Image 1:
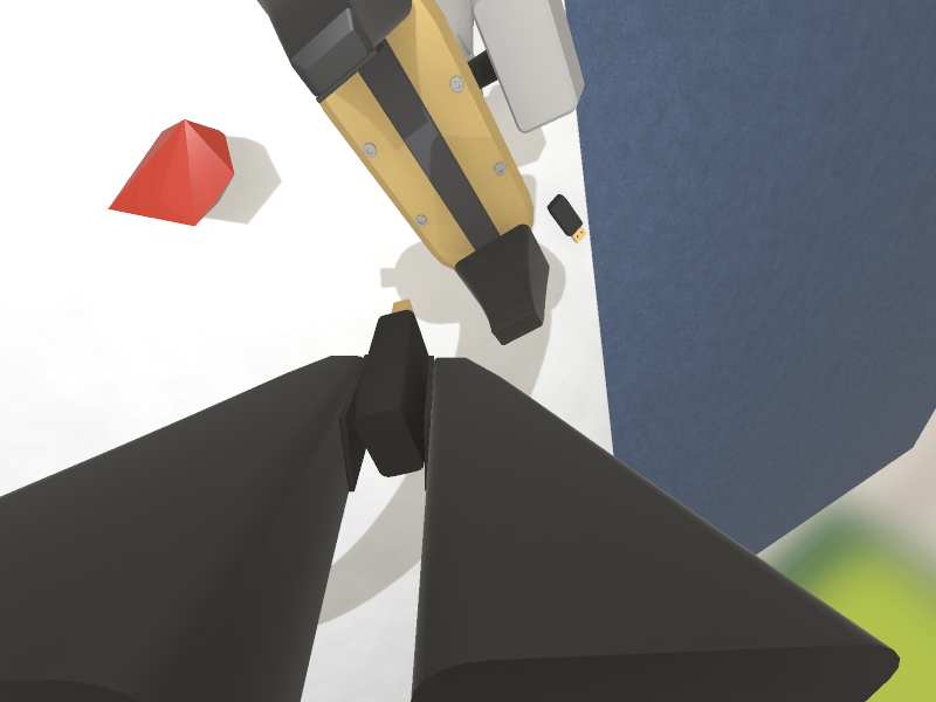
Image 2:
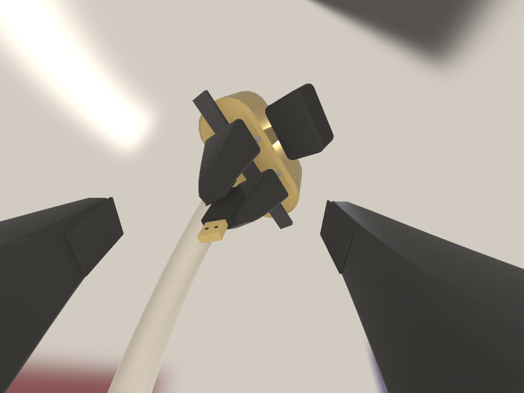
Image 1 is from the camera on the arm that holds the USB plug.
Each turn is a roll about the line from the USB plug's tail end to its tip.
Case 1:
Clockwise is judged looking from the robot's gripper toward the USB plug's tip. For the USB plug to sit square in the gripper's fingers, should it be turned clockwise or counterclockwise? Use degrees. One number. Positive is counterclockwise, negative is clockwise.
-16.3
